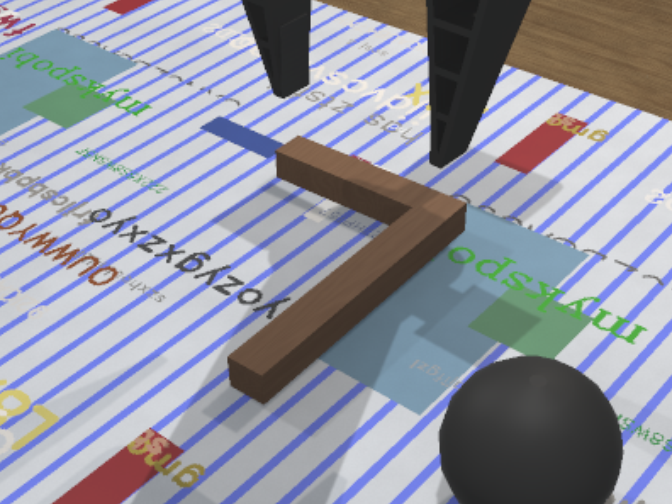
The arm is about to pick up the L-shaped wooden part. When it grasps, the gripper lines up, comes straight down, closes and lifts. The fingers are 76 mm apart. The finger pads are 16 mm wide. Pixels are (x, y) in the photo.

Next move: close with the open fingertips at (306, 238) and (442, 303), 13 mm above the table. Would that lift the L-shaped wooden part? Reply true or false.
true
